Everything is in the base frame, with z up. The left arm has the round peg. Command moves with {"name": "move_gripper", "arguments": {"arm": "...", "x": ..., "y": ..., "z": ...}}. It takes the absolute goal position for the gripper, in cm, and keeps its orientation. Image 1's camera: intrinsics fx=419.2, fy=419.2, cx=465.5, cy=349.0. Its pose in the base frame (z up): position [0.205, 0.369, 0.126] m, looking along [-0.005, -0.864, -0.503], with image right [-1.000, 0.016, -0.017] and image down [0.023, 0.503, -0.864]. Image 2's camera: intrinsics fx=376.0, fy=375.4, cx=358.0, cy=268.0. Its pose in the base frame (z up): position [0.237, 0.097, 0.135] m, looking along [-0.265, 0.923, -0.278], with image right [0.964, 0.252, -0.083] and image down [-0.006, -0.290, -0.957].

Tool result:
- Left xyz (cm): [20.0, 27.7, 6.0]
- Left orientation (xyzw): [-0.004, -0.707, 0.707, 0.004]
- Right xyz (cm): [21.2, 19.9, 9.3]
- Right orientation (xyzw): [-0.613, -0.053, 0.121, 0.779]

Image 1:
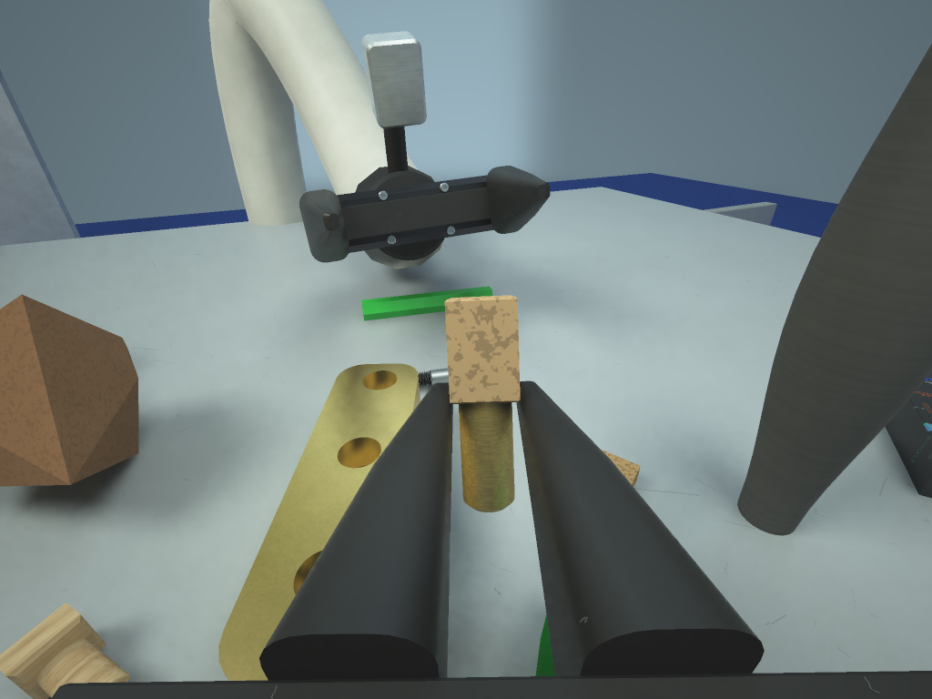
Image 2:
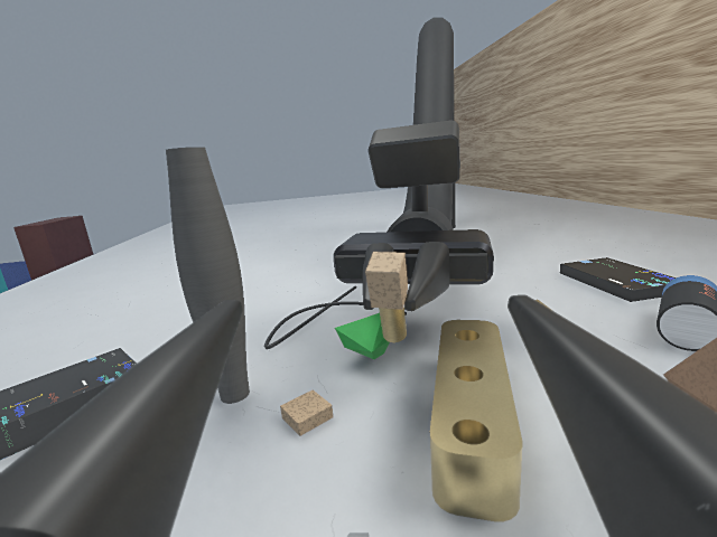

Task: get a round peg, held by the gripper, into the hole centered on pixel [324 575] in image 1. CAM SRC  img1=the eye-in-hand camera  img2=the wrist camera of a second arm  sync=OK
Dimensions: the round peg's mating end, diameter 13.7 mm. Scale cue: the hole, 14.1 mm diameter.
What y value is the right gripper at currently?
19.9 cm

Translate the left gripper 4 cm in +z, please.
{"name": "move_gripper", "arguments": {"arm": "left", "x": 20.0, "y": 27.7, "z": 10.0}}

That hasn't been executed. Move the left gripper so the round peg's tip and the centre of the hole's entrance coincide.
{"name": "move_gripper", "arguments": {"arm": "left", "x": 24.1, "y": 29.3, "z": 5.4}}
